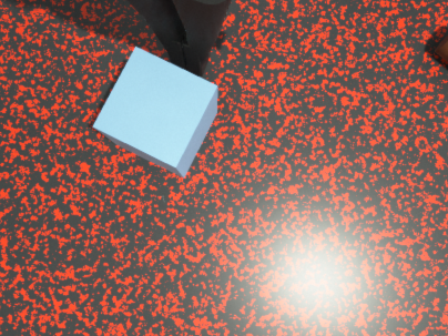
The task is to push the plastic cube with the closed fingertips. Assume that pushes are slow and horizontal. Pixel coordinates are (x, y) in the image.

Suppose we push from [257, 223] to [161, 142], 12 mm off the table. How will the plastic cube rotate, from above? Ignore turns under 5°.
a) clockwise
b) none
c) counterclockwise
a
